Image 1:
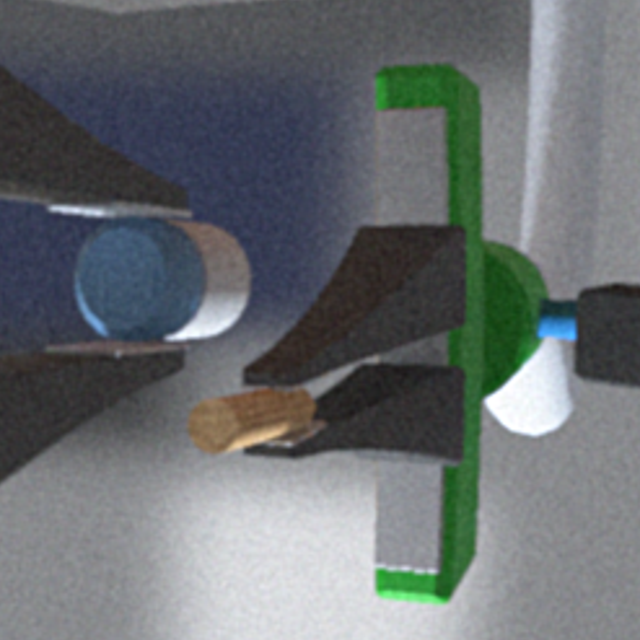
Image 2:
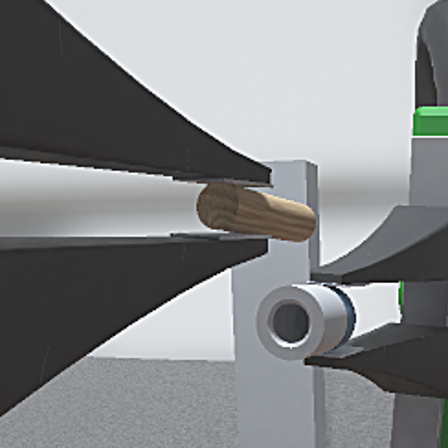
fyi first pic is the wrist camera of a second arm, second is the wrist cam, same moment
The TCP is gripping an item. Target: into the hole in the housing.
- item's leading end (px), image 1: [212, 426]
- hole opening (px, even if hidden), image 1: [198, 279]
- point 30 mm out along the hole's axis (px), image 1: [268, 280]
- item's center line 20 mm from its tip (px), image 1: [259, 414]
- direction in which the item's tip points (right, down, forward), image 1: [-0.42, -0.05, -0.91]
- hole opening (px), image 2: [289, 323]
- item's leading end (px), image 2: [298, 223]
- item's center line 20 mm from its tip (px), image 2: [258, 214]
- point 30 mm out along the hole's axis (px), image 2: [225, 332]
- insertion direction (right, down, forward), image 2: [0.40, 0.10, 0.91]
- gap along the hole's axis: 2.6 mm
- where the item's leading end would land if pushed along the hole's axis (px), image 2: [302, 223]
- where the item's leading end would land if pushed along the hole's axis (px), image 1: [205, 428]
